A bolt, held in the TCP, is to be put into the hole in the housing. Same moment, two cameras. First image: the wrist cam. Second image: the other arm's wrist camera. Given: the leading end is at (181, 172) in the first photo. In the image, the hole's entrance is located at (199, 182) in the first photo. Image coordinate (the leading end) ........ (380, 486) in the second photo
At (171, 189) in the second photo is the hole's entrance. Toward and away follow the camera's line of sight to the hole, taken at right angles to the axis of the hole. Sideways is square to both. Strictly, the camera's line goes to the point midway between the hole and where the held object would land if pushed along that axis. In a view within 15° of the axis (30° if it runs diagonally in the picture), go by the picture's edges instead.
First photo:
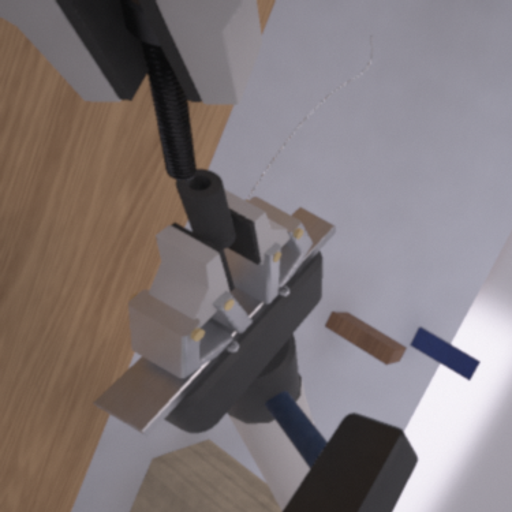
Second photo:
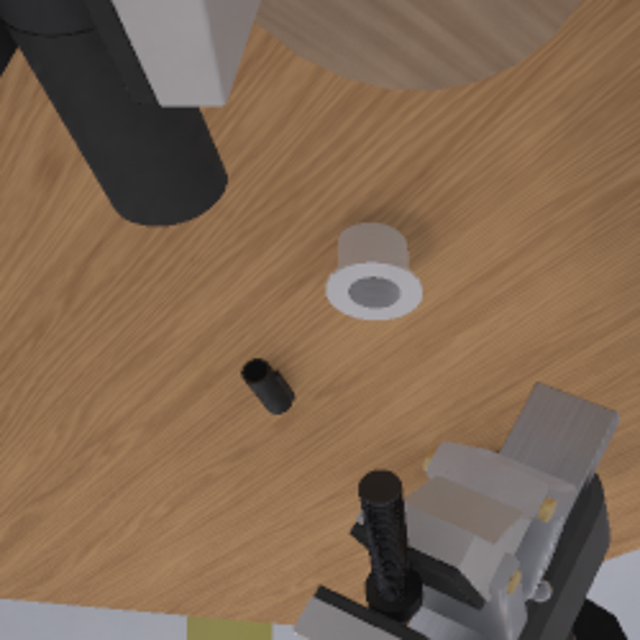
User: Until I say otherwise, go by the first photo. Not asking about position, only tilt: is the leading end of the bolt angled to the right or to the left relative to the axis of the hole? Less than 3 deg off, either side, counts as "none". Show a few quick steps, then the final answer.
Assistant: Leading end at (181, 172)
20 mm back along its center line: (167, 81)
If it were straight, that would be at (151, 83)
The difference has a component of 16.0 px to the right
At about 6.34 px/mm, that's 16.0 / 6.34 = 2.5 mm
Its tail end leans asin(2.5 / 20) = 7° that way, so its leading end points to the left
Answer: Left

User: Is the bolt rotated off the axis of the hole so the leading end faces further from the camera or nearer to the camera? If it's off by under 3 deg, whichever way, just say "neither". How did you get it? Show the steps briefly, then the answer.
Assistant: If it were straight, the bolt would be seen about 49° from end-on
It's seen about 50° from end-on
Its tail end leans 50 - 49 = 1° further from the camera, so its leading end points nearer to the camera
Answer: neither

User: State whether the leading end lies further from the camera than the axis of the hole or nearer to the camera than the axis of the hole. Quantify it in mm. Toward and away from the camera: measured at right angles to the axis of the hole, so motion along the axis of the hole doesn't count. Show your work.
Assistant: The first photo: leading end at (181, 172), hole at (199, 182)
The second photo: leading end at (380, 486), hole at (171, 189)
Let g be the gap along the axis, d the offset away from the first photo's camera, and s the offset to the right in the first photo
s ≈ -3.1 mm
In the first photo it looks 2.4 mm out along the axis: 0.74 g + 0.67 d + 0.01 s = 2.4
In the second photo it looks 40.8 mm out along the axis: 0.82 g - 0.56 d + 0.07 s = 40.8
Solving: g = 29.9 mm, d = -29.4 mm
Answer: 29.4 mm nearer
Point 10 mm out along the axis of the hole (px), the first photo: (191, 155)
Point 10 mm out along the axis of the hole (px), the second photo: (205, 257)
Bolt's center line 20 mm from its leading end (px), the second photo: (390, 560)
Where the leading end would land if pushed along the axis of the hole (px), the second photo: (321, 331)
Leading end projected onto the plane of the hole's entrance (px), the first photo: (211, 259)

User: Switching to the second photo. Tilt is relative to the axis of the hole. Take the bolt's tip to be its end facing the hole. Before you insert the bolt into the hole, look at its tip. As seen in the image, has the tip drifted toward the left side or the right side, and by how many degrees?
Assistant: The right side, 7 degrees

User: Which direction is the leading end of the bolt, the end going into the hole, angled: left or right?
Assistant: right

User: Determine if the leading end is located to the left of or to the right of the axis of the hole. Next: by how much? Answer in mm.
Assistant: 8.2 mm right

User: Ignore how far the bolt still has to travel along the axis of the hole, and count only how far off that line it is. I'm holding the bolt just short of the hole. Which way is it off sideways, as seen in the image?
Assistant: Right.
